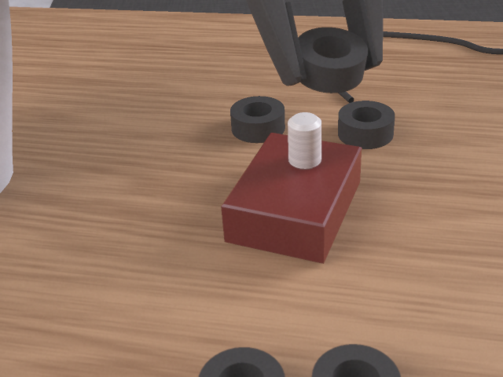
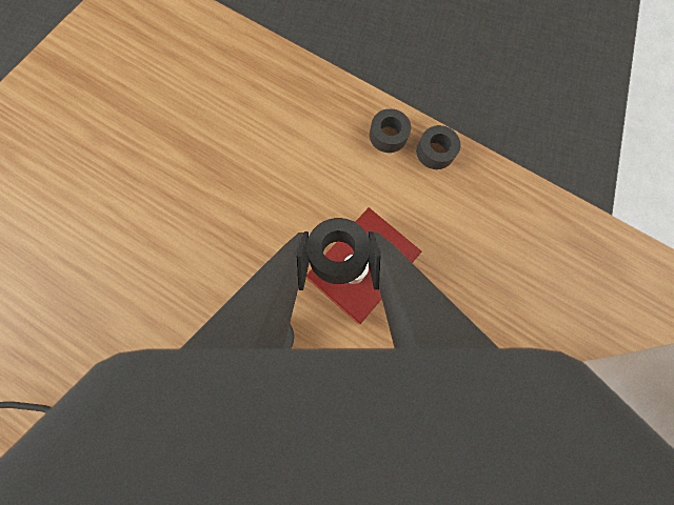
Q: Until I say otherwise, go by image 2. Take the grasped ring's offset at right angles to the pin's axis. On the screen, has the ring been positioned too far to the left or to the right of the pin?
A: It has been positioned too far to the left.
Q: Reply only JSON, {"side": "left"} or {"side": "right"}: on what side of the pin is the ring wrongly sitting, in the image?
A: {"side": "left"}
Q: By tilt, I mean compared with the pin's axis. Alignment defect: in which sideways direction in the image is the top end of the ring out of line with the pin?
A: Left
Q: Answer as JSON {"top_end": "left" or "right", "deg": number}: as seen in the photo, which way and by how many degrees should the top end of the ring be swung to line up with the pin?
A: {"top_end": "right", "deg": 2}
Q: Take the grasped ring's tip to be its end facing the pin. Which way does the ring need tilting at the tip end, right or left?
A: Left
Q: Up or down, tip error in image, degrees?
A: Down 10°
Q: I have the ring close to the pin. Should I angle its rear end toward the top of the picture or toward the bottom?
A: Bottom
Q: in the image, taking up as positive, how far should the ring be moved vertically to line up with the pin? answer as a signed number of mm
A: -1.4 mm
